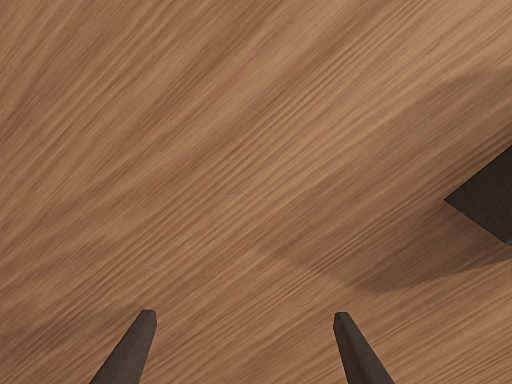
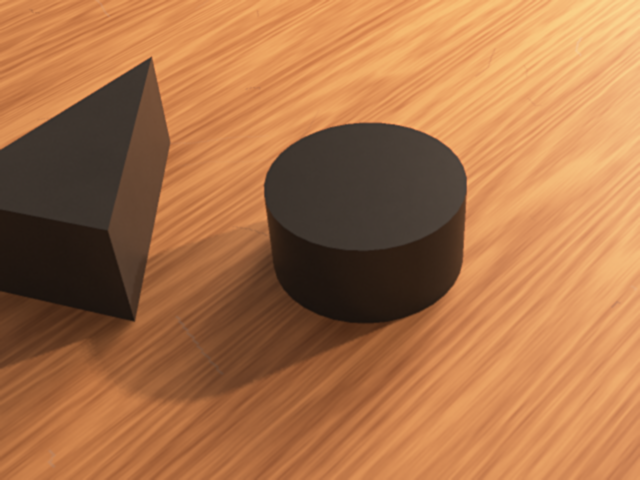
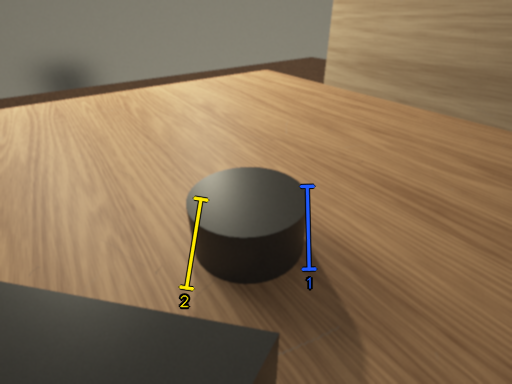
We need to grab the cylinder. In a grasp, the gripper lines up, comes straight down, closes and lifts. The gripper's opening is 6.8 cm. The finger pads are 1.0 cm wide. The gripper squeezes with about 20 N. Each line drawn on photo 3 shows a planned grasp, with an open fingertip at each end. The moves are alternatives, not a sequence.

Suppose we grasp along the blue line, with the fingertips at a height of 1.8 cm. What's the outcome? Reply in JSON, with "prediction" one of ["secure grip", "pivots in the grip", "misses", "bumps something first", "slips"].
{"prediction": "slips"}

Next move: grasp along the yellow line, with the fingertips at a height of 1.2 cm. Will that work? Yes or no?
No
